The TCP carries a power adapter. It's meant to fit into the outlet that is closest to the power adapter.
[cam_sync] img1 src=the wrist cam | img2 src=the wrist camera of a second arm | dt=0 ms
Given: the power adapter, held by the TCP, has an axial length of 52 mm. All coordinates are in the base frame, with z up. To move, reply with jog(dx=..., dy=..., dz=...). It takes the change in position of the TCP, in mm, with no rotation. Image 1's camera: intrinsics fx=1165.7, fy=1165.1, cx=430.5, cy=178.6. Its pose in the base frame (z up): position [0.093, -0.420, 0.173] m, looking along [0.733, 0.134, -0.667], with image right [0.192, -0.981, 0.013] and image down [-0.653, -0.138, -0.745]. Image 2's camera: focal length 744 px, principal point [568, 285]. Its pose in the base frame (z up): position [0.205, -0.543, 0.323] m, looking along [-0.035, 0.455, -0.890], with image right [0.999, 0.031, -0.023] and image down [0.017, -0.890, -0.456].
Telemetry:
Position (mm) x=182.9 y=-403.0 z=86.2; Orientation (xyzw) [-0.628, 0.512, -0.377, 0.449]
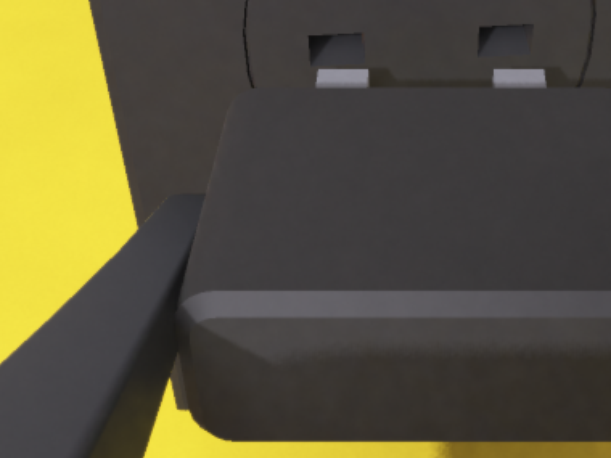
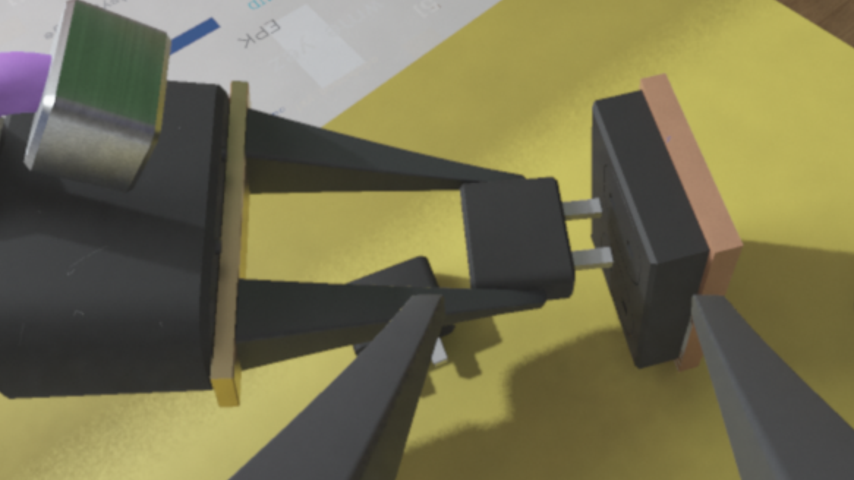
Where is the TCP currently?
x=182.9 y=-403.0 z=86.2
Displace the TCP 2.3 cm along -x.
jog(dx=-23.0, dy=0.0, dz=0.0)
